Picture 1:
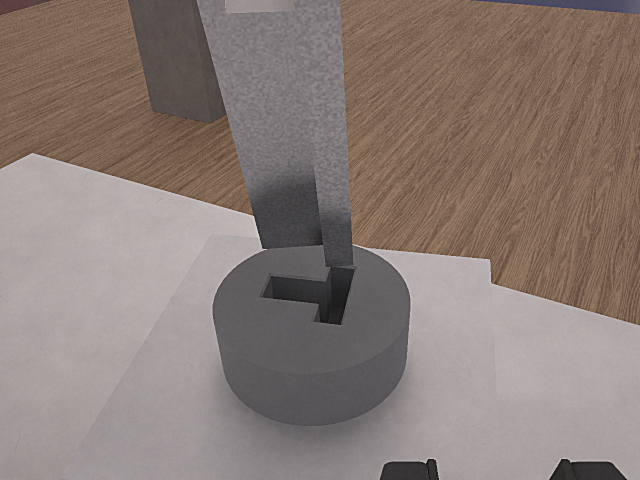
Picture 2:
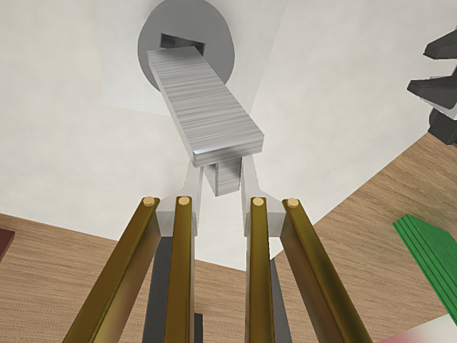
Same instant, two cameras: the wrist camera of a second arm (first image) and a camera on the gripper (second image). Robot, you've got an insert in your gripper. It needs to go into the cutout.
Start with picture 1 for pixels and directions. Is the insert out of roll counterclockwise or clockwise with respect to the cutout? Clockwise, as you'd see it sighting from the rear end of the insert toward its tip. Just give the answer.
Counterclockwise
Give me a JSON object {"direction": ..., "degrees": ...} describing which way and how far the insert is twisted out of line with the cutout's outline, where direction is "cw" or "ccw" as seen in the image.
{"direction": "ccw", "degrees": 13}
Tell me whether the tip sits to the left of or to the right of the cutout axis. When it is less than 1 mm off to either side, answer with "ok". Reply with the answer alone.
Right
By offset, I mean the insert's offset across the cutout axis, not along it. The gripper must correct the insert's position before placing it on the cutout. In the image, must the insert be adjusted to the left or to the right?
To the left
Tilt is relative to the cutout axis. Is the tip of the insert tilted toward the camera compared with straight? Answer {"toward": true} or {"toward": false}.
{"toward": false}
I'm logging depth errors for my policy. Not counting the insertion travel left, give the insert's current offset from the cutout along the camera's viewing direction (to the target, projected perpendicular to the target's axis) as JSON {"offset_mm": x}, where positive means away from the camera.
{"offset_mm": 4.7}
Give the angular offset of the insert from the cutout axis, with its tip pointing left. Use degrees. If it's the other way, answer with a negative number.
-3
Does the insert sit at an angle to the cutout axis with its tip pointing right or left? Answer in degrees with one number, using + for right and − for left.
3
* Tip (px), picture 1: [306, 233]
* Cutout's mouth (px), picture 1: [306, 289]
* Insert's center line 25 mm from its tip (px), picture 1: [301, 196]
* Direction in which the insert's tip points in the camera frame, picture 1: [0.07, 0.60, 0.80]
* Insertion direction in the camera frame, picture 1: [0.04, 0.81, 0.58]
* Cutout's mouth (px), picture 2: [180, 60]
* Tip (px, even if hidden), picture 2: [173, 71]
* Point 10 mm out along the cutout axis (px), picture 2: [180, 64]
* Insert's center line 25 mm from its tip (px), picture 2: [180, 84]
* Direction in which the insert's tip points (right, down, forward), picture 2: [-0.37, -0.66, 0.66]
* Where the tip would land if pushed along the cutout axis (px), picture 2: [175, 58]
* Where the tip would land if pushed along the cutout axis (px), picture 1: [309, 282]
